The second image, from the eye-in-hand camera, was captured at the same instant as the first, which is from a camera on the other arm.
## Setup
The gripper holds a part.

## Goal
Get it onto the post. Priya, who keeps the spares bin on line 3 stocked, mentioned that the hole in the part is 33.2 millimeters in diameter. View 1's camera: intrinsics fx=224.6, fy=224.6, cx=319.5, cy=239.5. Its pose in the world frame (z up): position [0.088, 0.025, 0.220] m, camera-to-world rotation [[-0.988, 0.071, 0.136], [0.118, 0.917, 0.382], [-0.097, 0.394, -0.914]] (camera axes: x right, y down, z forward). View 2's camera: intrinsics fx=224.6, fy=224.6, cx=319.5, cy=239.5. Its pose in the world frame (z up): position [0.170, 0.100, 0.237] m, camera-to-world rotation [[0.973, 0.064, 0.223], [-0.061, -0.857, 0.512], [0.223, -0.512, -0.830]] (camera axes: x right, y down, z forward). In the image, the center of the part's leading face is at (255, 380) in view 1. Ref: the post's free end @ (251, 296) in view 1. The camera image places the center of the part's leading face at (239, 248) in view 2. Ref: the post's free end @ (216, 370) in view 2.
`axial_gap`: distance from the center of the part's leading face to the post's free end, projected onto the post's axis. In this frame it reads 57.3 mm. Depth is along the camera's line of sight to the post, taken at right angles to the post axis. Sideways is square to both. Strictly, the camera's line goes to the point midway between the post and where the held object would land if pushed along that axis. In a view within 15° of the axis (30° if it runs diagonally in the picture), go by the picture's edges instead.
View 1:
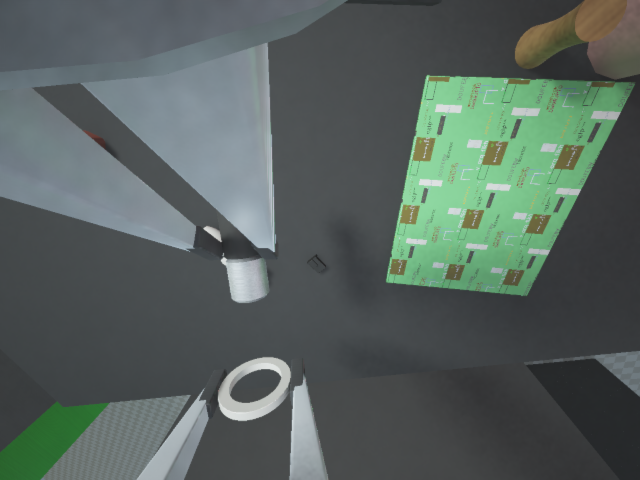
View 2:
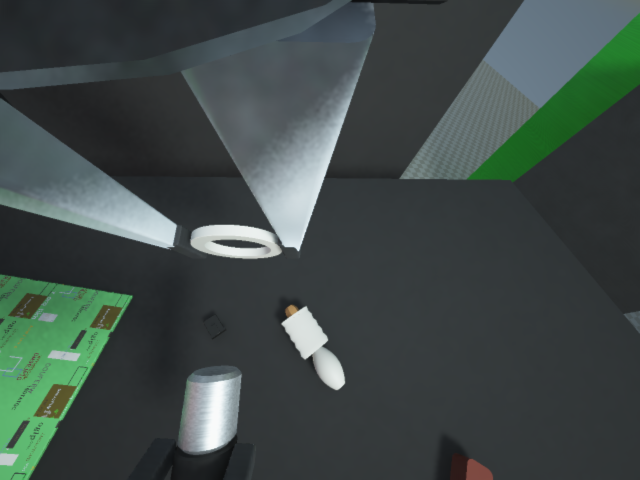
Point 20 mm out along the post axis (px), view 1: (255, 326)
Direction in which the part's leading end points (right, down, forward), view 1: [-0.09, -0.98, -0.15]
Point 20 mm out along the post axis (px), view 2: (221, 323)
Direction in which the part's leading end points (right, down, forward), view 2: [0.01, 0.95, -0.30]
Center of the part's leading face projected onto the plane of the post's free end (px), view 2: (226, 370)
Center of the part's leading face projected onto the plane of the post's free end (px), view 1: (243, 297)
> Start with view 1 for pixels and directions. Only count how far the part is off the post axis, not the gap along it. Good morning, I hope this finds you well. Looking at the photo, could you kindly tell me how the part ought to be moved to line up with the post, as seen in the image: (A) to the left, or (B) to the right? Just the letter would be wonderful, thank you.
B
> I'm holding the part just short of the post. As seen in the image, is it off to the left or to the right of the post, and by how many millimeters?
To the left, 4.8 mm
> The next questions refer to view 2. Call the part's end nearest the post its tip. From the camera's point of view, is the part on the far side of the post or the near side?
The near side
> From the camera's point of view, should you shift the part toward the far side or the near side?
The far side
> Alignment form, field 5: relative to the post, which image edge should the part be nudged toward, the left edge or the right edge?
Left edge
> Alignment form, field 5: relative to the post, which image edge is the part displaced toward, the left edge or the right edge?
Right edge
